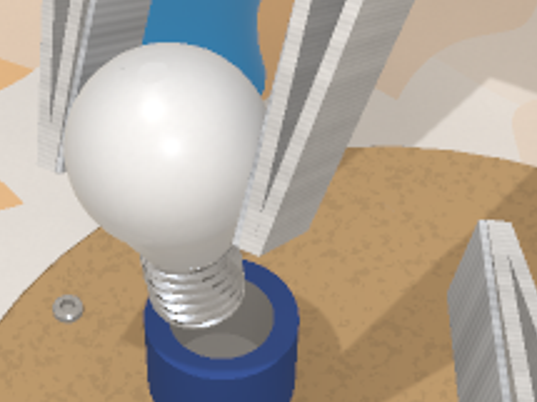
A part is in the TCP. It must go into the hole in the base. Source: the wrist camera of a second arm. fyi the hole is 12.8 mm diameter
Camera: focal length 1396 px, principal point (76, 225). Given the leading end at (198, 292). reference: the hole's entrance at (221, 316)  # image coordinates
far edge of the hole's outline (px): (220, 275)
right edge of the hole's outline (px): (273, 315)
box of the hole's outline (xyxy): [168, 275, 273, 358]
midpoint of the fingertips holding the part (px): (171, 197)
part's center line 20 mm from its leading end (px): (175, 183)
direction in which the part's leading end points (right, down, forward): [0.19, 0.64, 0.74]
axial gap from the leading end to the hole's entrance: 1.2 mm
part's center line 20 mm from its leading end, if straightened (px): (195, 180)
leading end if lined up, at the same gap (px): (221, 310)
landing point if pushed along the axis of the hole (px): (198, 298)
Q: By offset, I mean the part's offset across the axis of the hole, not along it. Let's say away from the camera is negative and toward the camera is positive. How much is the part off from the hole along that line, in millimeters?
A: -2.8 mm
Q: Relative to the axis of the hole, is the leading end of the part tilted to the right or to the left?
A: right
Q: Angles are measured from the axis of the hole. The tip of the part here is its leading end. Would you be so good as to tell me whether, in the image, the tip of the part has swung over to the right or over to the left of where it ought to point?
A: It has swung 6.5° over to the right.
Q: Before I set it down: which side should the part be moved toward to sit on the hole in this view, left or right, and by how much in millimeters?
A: Right, 2.8 millimeters
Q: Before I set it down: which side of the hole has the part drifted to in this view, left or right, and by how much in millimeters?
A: Left, 2.8 millimeters
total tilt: 6.5 degrees
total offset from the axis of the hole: 3.9 mm
